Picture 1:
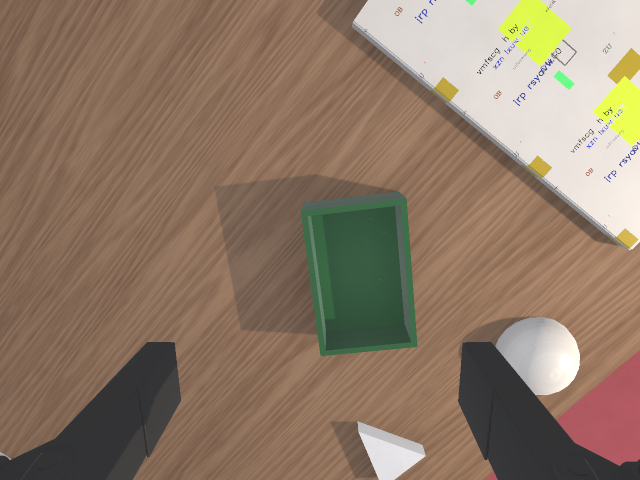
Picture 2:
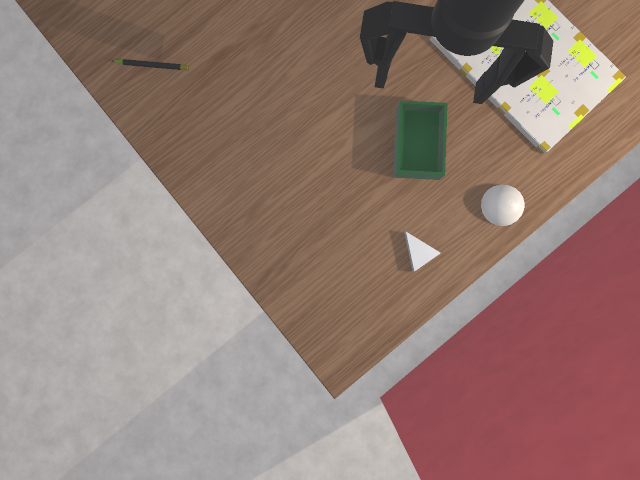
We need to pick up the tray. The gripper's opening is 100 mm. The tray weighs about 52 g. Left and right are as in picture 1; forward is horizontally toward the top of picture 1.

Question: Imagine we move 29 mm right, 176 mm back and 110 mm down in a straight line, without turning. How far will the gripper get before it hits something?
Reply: All the way
